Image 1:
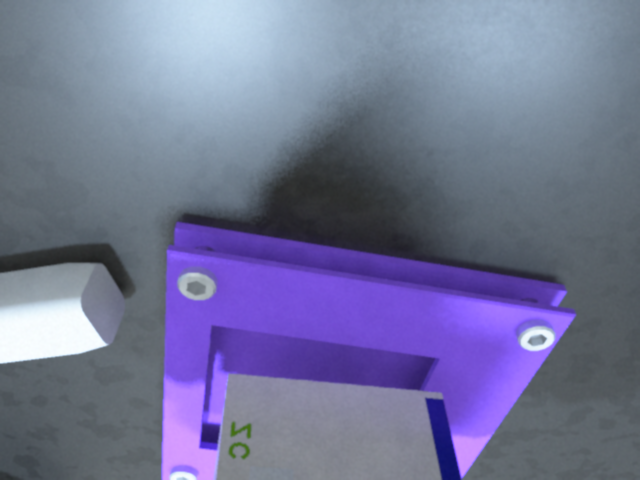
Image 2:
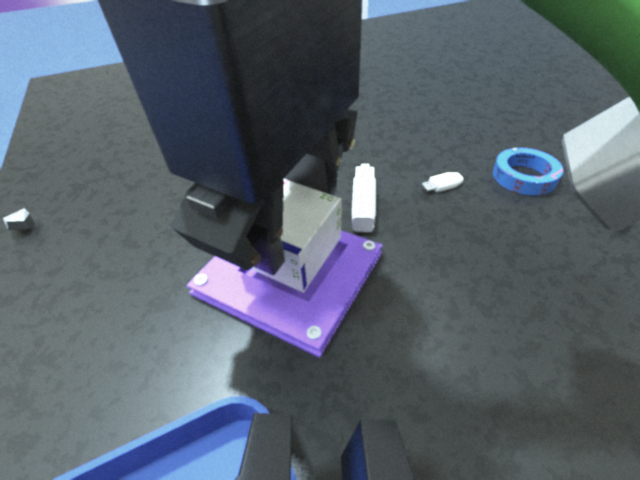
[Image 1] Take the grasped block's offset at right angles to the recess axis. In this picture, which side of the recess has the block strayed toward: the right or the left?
It has strayed toward the right.
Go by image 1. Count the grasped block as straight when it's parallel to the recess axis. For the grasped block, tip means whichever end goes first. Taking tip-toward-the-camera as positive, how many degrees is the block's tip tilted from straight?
-2 degrees
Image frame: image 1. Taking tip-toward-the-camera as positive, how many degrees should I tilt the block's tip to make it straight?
2 degrees
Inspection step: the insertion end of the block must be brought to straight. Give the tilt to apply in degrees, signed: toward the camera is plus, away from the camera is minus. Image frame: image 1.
2°
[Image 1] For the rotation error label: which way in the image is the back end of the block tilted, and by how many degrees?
Right, 4°
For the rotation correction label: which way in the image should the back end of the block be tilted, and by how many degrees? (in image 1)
Left, 4°
